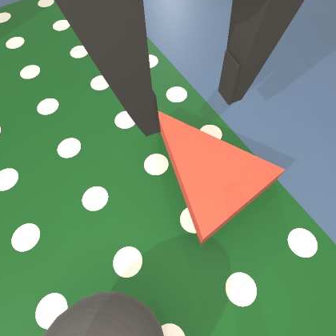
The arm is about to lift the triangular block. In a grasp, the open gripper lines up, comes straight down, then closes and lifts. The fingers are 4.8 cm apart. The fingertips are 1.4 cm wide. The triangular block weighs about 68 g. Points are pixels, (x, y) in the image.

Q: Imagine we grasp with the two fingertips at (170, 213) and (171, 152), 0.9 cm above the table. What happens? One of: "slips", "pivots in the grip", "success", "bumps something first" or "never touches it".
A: bumps something first
